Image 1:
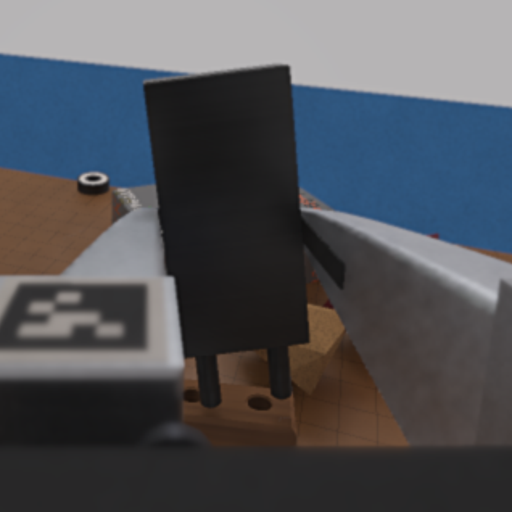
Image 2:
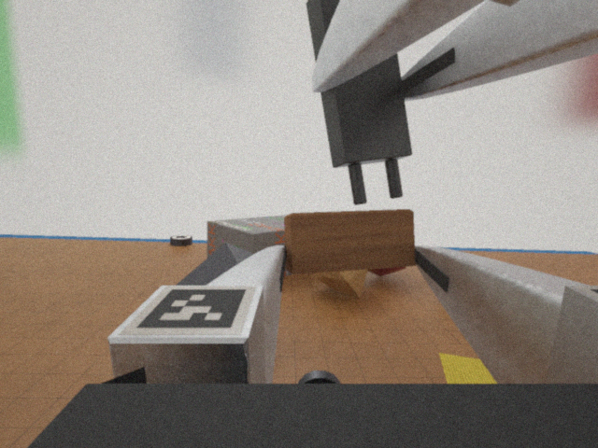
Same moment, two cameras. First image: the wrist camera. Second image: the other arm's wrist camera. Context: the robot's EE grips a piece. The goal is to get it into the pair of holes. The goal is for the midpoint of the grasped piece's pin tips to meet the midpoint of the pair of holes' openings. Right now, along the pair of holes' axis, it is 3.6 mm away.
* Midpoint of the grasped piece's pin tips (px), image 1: (246, 399)
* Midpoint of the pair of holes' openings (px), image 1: (225, 398)
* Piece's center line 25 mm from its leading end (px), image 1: (236, 304)
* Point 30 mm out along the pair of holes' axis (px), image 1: (230, 288)
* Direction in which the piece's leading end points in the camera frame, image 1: [0.12, 0.97, 0.22]
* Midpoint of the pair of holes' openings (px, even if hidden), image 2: (362, 211)
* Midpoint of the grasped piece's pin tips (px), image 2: (379, 201)
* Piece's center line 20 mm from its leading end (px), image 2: (371, 150)
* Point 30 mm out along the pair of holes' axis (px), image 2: (359, 137)
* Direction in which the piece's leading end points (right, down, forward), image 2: [0.17, 0.98, 0.06]
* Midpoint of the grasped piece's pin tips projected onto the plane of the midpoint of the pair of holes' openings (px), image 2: (379, 210)
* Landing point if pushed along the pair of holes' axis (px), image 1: (245, 412)
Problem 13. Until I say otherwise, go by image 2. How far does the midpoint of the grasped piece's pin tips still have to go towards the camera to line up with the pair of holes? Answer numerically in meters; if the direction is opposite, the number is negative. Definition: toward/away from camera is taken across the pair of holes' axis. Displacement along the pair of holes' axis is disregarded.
-0.0024
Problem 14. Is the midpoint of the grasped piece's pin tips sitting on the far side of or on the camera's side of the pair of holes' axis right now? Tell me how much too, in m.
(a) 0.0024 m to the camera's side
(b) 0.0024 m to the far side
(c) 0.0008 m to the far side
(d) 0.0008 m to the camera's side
a
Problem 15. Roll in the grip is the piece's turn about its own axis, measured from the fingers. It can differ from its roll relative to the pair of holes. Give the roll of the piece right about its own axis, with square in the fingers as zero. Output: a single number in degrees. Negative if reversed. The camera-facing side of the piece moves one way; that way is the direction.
0
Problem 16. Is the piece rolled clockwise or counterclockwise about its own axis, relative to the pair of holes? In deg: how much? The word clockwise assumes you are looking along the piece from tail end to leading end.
Counterclockwise, 11°
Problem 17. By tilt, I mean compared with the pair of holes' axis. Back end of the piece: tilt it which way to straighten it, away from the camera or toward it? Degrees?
Away from the camera, 4°
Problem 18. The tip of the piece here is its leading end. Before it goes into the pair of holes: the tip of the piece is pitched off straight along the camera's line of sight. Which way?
Away from the lens
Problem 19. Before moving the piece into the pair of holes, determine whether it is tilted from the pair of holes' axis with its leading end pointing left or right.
Right
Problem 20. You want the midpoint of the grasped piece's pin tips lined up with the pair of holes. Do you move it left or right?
Left
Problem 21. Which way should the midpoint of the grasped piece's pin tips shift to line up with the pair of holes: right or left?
Left
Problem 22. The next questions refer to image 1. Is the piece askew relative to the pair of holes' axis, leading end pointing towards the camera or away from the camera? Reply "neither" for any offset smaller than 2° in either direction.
neither
